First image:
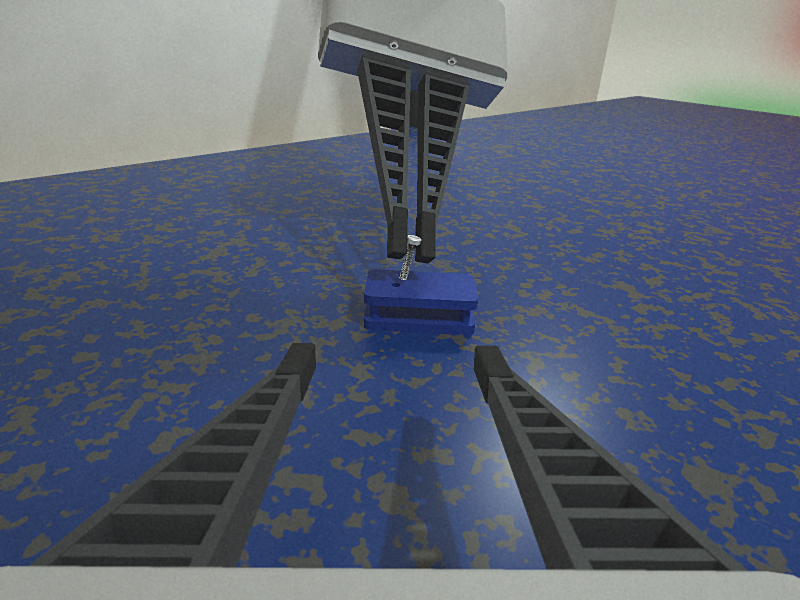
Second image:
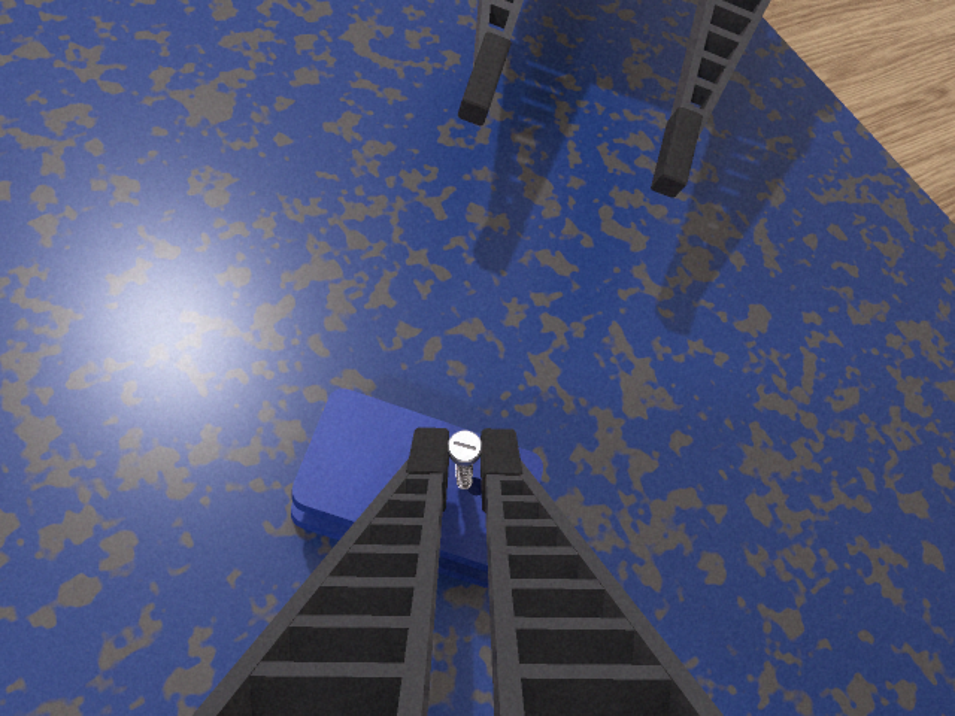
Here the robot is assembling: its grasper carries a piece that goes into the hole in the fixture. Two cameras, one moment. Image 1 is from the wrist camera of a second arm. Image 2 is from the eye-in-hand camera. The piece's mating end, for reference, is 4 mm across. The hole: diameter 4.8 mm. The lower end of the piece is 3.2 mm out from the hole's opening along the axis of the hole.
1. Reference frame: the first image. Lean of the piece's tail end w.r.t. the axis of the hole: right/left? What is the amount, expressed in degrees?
12° right

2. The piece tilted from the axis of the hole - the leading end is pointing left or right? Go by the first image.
left

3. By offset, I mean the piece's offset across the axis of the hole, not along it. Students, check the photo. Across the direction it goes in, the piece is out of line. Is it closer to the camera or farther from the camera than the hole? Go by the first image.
Farther

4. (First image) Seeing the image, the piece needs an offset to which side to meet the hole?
The left

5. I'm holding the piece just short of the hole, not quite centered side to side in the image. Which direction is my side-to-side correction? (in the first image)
Leftward.

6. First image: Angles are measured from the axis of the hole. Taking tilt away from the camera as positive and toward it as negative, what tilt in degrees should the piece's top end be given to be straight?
-3°

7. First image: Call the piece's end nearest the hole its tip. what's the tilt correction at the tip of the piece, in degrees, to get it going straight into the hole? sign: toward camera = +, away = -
-3°
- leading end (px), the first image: [402, 278]
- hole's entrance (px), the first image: [395, 284]
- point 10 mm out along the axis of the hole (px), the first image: [396, 267]
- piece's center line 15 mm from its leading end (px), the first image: [410, 252]
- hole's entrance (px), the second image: [475, 486]
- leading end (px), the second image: [464, 482]
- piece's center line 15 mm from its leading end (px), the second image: [464, 459]
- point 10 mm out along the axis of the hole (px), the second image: [485, 473]
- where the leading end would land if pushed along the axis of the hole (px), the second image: [461, 486]
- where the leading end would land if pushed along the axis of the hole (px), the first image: [402, 284]

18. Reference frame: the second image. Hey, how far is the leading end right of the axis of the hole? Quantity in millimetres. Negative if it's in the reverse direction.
-3.6

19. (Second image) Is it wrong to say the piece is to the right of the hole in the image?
Yes
